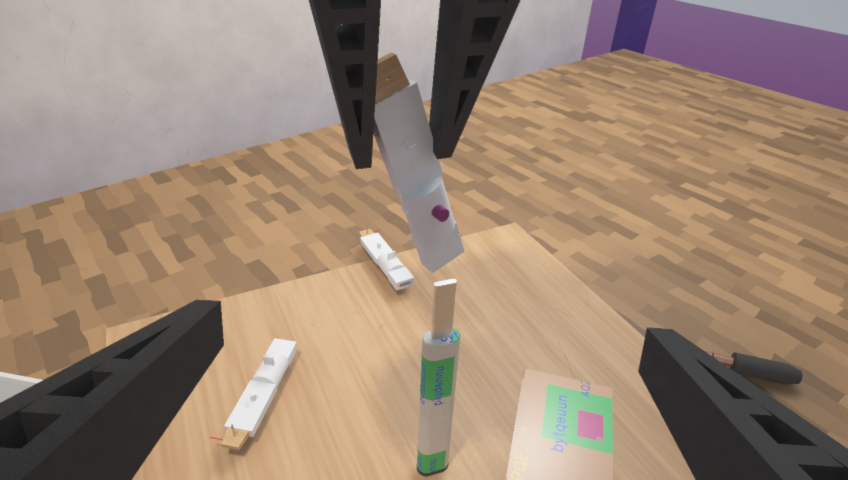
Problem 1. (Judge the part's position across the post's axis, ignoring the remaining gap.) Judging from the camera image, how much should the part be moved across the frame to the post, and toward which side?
1.4 mm toward the right

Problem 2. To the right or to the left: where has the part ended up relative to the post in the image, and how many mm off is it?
To the left, 1.4 mm

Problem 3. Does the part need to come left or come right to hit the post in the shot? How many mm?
Right, 1.4 mm

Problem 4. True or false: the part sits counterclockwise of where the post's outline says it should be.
True.

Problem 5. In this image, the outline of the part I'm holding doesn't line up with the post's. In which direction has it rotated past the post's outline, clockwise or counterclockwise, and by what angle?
Counterclockwise, 14°.

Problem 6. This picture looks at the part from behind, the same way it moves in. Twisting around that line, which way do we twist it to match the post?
Clockwise.

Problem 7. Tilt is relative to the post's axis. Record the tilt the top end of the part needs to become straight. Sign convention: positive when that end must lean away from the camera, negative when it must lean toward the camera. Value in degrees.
8°

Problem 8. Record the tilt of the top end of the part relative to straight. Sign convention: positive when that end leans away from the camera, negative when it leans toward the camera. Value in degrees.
-8°

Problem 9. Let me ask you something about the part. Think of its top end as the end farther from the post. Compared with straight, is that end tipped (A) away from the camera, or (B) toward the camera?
B

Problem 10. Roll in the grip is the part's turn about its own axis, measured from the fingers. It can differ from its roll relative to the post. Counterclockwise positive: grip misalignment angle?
+14°

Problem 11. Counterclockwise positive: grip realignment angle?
-14°

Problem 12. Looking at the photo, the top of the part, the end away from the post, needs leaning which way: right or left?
right

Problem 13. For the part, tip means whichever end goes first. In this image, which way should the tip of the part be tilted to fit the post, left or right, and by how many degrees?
Left, 16 degrees

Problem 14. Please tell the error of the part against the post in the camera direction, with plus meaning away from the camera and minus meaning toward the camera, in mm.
-13.1 mm
